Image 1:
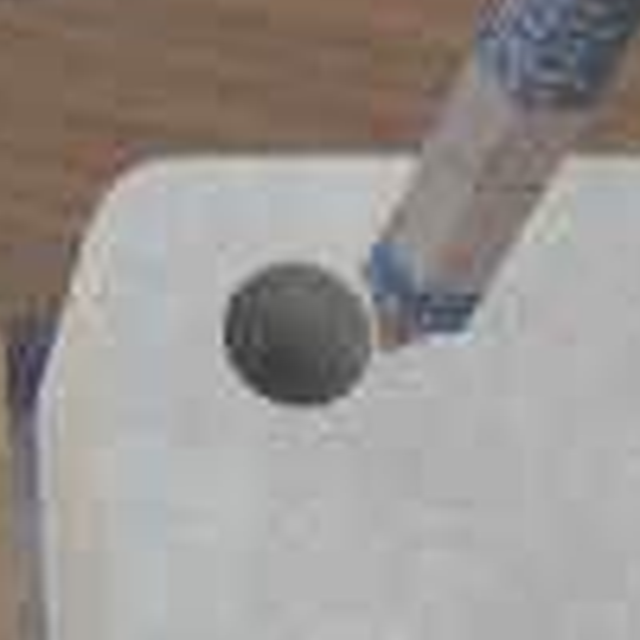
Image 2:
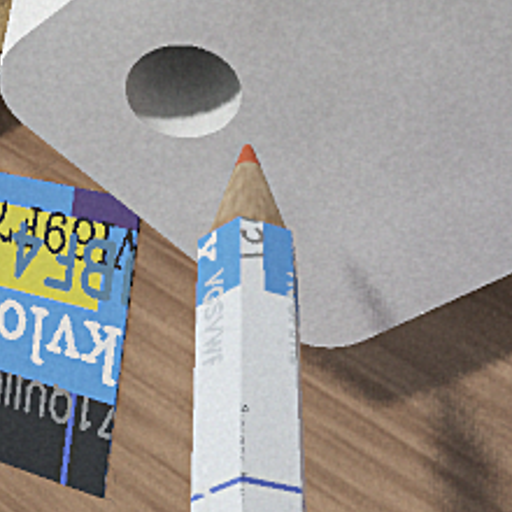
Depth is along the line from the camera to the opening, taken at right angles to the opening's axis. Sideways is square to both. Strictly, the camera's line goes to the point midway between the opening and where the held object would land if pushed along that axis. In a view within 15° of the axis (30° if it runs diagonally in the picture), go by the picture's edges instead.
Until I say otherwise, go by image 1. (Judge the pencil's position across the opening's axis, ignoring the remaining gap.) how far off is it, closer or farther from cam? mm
closer, 1 mm

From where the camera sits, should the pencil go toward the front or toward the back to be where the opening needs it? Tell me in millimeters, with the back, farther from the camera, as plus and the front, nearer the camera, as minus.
+1 mm

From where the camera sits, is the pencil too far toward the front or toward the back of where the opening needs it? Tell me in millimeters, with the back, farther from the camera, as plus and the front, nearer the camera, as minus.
-1 mm

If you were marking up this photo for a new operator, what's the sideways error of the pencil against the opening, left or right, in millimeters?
Right, 6 mm
